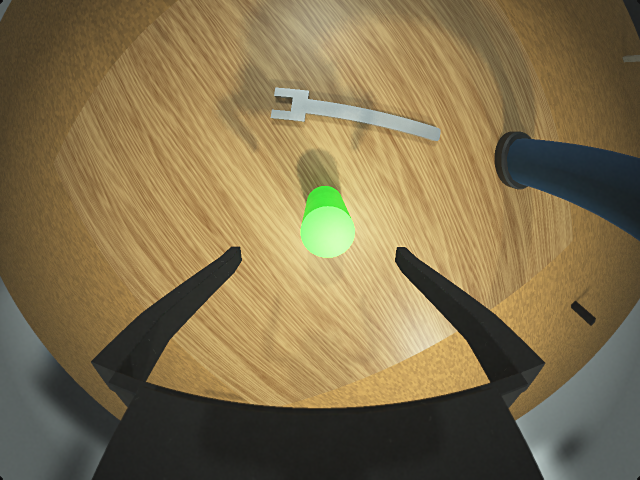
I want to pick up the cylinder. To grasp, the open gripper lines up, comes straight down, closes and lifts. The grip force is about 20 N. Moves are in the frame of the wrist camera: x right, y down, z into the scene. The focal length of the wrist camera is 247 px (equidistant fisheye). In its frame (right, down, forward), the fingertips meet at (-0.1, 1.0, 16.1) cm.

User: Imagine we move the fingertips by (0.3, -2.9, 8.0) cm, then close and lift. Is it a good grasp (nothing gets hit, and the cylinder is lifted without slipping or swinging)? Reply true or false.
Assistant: true
